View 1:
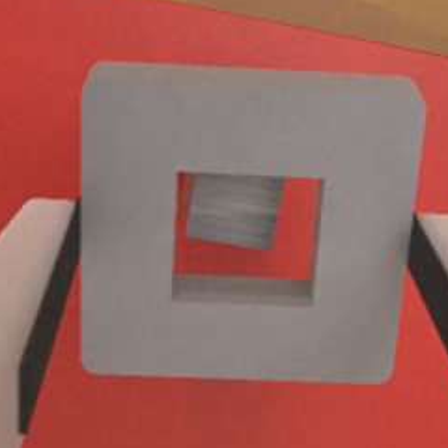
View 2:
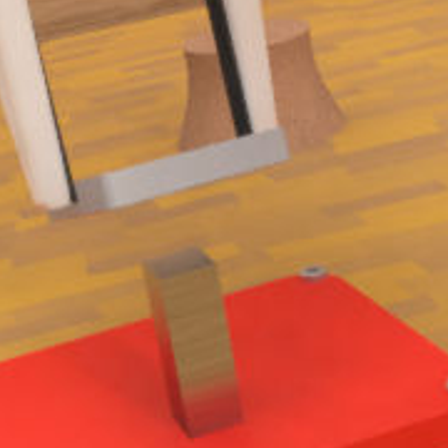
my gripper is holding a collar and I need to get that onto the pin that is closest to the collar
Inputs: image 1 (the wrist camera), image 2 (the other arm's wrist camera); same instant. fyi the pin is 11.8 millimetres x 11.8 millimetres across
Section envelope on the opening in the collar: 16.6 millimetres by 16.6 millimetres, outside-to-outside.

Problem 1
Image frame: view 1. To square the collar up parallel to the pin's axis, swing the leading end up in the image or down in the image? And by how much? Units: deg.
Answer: 16.8° down

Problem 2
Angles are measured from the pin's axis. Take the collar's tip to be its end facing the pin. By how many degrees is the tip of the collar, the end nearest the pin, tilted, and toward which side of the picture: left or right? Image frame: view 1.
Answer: 3.2° to the right

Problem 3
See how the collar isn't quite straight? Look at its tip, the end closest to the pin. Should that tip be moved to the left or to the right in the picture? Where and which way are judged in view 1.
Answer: Left

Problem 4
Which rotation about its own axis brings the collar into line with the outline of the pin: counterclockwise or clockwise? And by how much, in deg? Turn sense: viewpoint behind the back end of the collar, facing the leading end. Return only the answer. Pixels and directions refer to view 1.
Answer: 8.5° clockwise

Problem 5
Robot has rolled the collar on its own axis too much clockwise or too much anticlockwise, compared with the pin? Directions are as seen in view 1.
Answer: anticlockwise
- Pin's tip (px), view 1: (236, 200)
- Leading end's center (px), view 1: (245, 215)
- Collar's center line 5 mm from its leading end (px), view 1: (246, 235)
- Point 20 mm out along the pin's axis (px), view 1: (248, 227)
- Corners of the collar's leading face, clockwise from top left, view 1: (88, 59), (418, 76), (383, 354), (88, 343)
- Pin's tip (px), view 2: (178, 262)
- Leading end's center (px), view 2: (165, 192)
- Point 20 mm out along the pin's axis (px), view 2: (160, 166)
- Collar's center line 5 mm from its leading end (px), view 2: (159, 167)
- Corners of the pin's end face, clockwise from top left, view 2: (141, 261), (196, 246), (216, 263), (159, 280)
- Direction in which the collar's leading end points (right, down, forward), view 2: [0.26, 0.96, 0.07]
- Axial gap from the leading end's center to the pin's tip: 14.8 mm
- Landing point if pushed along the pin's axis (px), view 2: (179, 263)
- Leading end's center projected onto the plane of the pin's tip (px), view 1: (237, 197)

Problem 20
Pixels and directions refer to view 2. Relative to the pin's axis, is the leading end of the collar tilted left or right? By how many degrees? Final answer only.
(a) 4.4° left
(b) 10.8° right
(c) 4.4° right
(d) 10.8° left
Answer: c

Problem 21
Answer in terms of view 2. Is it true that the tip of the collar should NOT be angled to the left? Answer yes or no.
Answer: no

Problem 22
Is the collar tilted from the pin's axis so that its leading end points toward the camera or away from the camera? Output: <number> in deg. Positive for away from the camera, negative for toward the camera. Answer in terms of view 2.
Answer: -16.6

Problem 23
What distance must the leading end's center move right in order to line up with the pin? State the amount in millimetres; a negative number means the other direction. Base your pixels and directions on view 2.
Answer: -0.1
